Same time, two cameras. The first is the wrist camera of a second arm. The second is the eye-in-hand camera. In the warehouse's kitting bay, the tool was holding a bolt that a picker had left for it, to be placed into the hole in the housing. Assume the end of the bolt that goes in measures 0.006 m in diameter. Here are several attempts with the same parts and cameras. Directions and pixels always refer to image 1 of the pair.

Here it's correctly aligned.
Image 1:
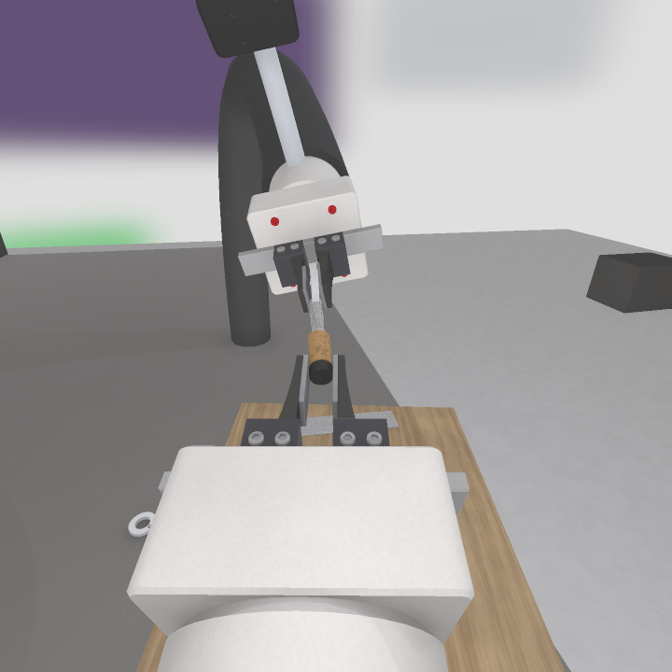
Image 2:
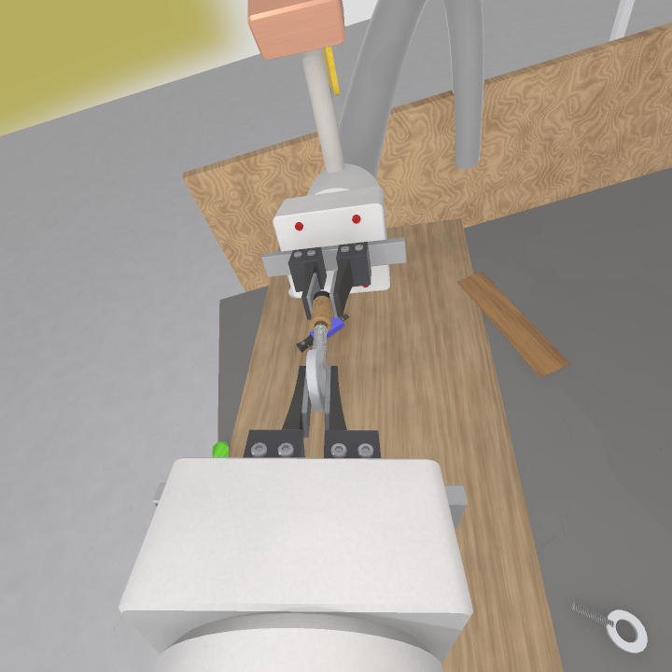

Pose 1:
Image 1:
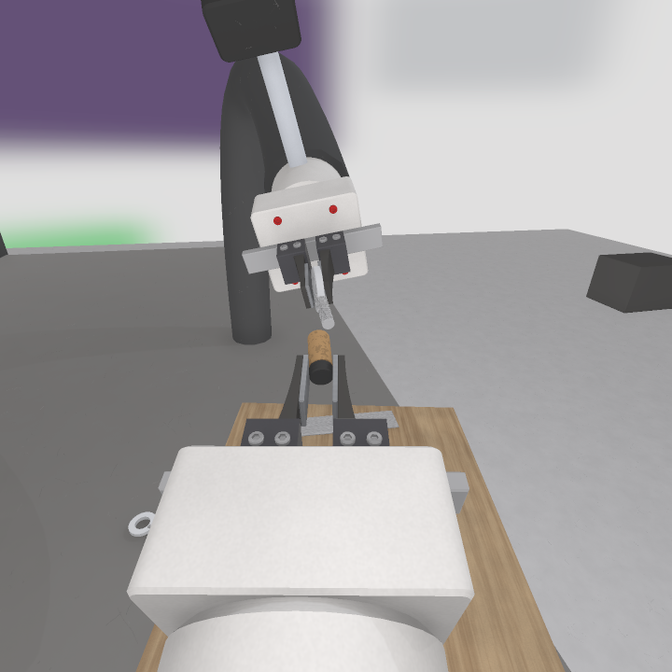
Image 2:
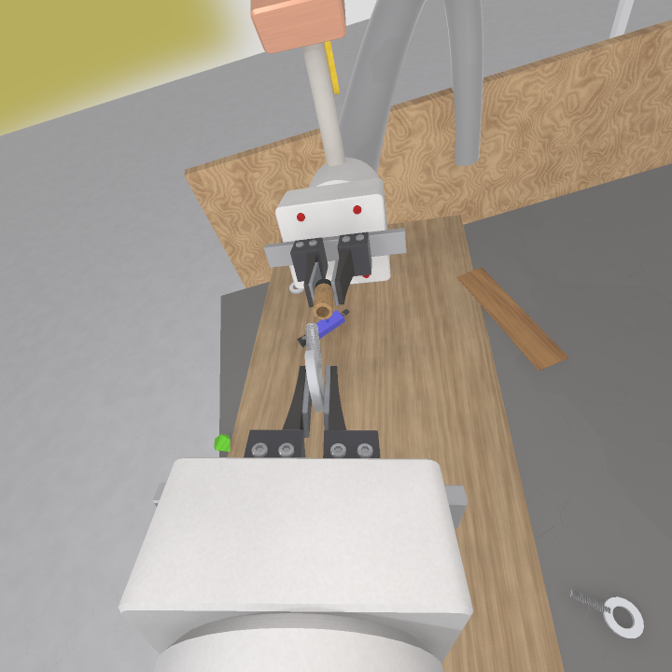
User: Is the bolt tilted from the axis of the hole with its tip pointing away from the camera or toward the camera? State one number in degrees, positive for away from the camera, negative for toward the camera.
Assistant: -3.1
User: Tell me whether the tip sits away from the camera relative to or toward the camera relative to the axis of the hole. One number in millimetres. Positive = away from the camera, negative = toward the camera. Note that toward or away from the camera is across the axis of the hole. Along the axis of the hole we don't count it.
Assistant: 1.0
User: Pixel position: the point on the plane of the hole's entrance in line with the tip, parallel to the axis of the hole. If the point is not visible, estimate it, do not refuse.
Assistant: (330, 338)
